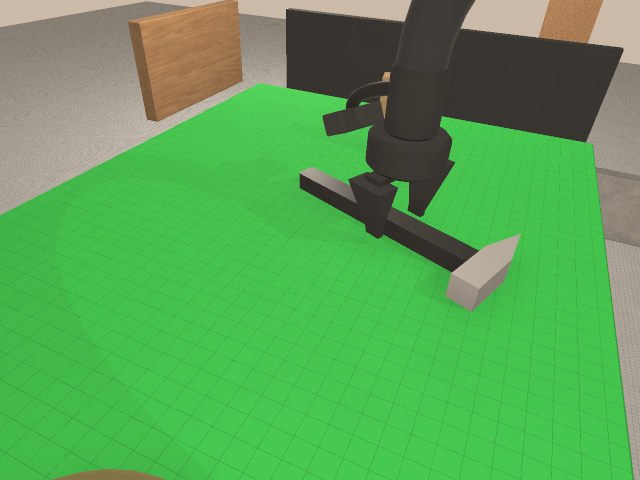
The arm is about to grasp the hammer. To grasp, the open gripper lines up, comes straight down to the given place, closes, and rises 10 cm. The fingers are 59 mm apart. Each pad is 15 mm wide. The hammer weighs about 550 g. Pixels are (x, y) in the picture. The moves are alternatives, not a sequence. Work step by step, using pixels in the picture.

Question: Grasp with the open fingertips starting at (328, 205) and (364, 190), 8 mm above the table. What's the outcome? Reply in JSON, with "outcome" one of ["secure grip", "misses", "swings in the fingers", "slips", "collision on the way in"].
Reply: Way in: clear.
The fingers overlap it by 13 mm from their tips.
Width at the pads: 24 mm
Once gripped, the pads press on it head-on.
Weight: about 550 g
Center of mass: (469, 263), 167 mm horizontally from the middle of where it's gripped
That's more twist than the pads can resist.
Answer: {"outcome": "swings in the fingers"}

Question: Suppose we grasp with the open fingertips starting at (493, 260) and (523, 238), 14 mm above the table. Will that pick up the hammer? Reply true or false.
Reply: Way in: a finger hits the hammer at (484, 249).
Answer: false
